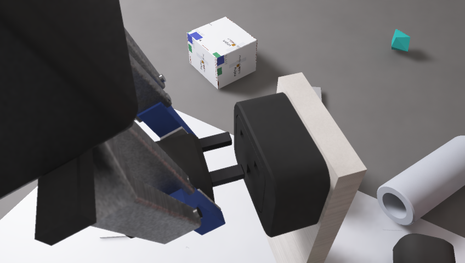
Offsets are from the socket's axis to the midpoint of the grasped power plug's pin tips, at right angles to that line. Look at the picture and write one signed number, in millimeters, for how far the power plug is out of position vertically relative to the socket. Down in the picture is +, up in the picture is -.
-1 mm
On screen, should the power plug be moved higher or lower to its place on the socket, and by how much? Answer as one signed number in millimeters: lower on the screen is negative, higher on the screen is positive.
-1 mm
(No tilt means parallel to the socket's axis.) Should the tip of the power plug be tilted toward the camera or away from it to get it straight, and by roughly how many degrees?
Away from the camera, 2°
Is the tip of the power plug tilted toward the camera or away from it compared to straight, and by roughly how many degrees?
Toward the camera, 2°
